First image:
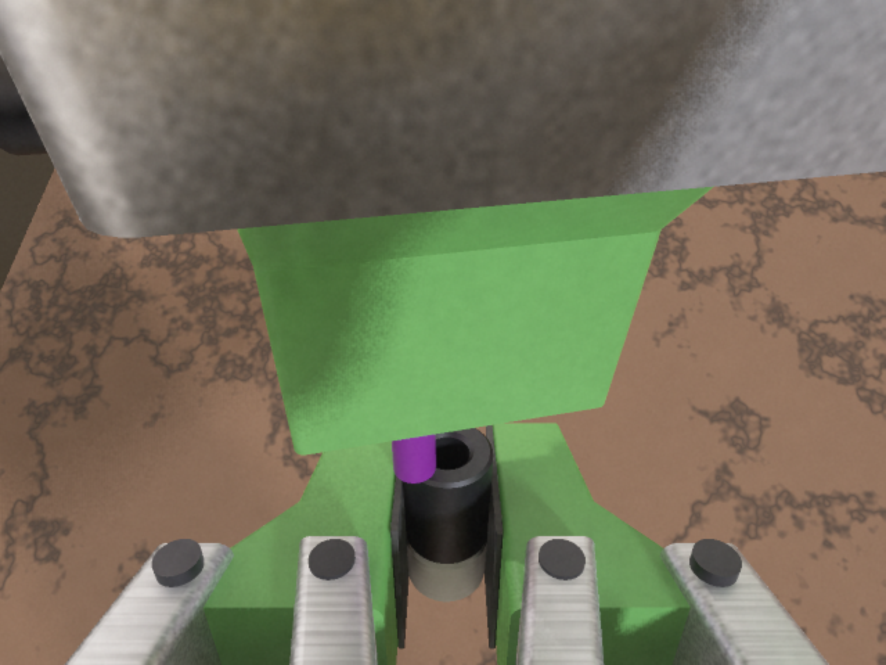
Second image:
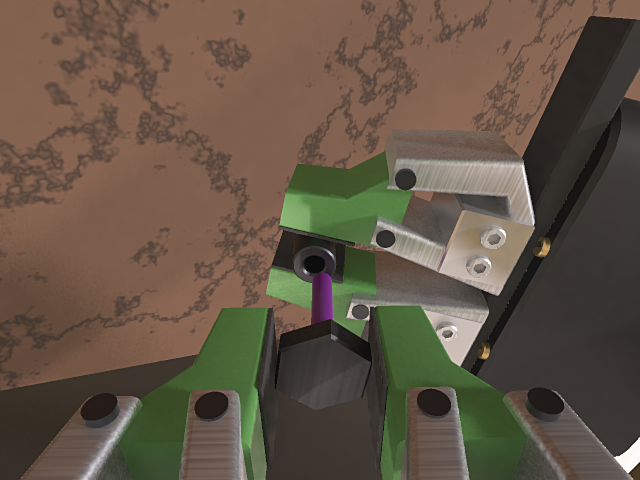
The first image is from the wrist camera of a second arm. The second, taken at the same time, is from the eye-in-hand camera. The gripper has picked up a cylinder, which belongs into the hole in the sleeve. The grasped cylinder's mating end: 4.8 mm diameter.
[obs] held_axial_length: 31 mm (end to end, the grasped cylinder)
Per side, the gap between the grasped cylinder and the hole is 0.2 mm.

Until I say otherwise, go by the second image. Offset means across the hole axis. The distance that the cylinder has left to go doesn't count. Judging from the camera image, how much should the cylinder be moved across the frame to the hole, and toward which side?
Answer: 1.9 mm toward the left
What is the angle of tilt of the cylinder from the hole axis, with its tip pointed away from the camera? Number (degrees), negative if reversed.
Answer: 0
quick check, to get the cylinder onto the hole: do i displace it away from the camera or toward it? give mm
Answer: toward the camera, 4.3 mm
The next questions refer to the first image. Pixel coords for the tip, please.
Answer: (414, 466)
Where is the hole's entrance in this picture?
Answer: (447, 450)
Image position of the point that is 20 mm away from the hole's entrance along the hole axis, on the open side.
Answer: (449, 305)
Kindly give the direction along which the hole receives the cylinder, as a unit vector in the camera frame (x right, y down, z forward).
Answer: [-0.01, 0.81, 0.58]
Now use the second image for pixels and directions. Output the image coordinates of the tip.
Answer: (322, 280)
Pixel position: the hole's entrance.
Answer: (314, 265)
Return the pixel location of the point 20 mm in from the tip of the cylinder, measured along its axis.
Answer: (322, 336)
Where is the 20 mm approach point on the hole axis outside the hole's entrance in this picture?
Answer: (313, 319)
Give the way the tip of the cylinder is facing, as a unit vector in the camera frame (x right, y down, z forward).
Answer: [0.00, -0.51, 0.86]
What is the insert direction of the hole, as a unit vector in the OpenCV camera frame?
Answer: [-0.01, -0.51, 0.86]
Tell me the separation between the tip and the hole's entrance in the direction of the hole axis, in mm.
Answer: 0.2
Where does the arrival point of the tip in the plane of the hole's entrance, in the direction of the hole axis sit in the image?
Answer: (322, 280)
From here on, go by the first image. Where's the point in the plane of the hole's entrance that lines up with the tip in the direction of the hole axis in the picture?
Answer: (414, 467)
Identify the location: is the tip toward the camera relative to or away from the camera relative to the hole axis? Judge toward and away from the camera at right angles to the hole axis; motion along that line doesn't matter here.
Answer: Toward
